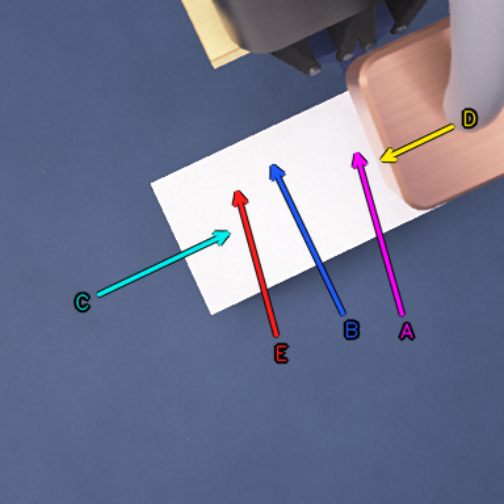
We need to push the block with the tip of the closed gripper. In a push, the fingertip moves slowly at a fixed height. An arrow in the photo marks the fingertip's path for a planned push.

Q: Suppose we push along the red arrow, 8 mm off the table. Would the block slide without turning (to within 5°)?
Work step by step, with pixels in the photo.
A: The push goes from [276, 335] to [237, 193].
In the photo, it goes mostly up.
The center of mass is at [303, 198]. Projected to the push's height, it's at [305, 202].
The push's line passes left of the center of mass.
Pushing up, left of the center of mass, turns it clockwise.
Answer: No.
